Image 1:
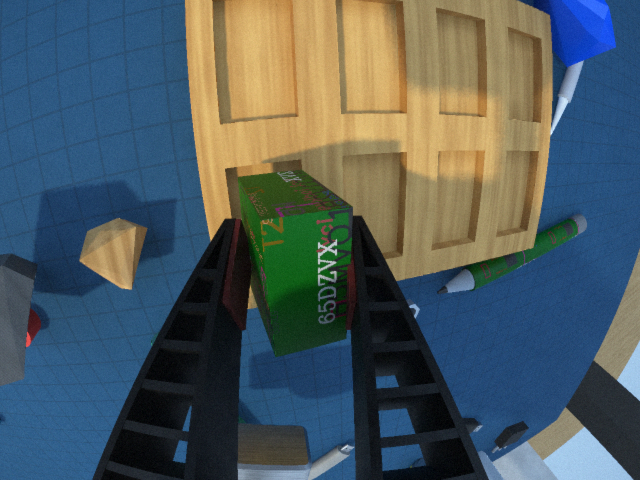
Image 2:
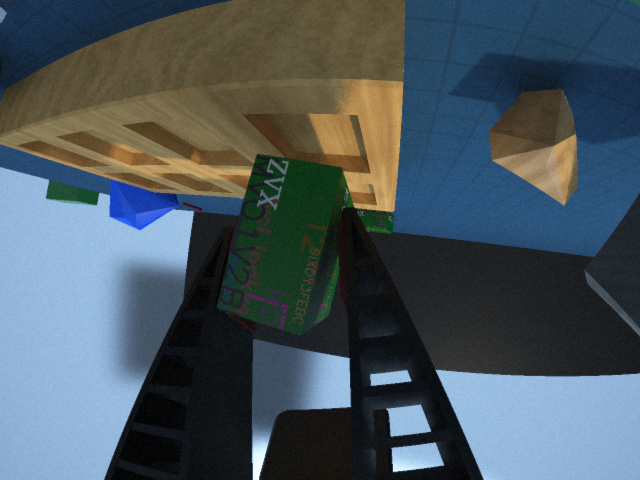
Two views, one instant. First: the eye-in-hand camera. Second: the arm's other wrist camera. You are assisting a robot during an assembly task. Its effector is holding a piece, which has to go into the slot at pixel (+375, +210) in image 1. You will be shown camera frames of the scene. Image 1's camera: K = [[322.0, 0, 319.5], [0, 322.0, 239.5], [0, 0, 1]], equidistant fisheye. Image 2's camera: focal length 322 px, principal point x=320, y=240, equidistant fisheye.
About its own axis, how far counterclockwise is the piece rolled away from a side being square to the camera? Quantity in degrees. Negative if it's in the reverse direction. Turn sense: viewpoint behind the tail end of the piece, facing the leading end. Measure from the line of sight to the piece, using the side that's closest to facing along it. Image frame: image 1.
-24
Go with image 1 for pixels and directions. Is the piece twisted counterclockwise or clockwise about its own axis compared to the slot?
clockwise
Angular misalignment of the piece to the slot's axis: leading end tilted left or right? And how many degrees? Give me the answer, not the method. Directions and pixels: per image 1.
left, 6°
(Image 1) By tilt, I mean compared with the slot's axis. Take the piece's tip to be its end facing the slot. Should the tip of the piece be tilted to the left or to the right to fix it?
The tip should be tilted to the right.
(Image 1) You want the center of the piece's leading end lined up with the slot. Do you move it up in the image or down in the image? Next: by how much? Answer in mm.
0 mm
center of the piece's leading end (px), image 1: x=273, y=229
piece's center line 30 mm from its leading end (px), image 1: x=309, y=288
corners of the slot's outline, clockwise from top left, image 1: x=342, y=155, x=407, y=151, x=402, y=256, x=344, y=266
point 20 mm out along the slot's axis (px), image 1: x=405, y=232
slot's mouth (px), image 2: x=195, y=146
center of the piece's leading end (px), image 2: x=314, y=184
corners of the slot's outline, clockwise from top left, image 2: x=121, y=125, x=190, y=117, x=257, y=166, x=199, y=165
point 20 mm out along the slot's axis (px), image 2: x=182, y=218
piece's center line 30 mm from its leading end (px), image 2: x=283, y=309
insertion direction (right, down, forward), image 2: [0.13, -0.99, 0.05]
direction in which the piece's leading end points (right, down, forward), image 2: [0.24, -0.97, 0.08]
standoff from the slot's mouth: 8 mm
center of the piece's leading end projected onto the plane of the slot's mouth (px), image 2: x=318, y=150
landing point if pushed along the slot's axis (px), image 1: x=270, y=219
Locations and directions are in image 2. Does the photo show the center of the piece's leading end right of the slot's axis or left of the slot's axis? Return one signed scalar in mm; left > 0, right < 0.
-31
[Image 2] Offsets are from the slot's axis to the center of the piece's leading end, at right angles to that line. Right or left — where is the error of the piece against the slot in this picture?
Right
